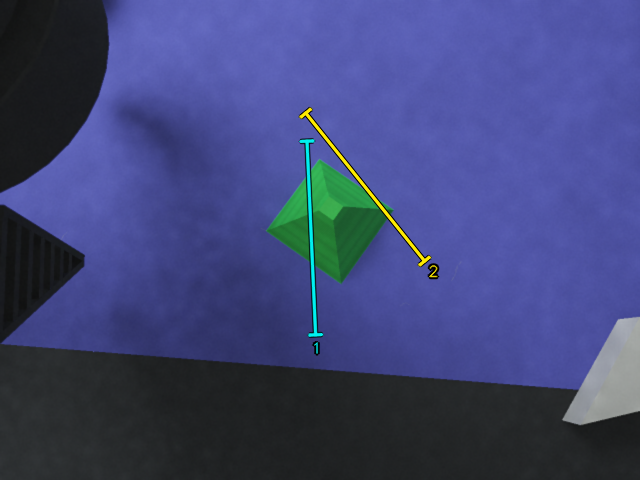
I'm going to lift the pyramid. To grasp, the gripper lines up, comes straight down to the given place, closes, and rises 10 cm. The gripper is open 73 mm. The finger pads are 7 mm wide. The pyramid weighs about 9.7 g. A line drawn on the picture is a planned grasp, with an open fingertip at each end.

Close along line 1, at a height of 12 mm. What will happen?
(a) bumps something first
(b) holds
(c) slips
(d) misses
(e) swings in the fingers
c
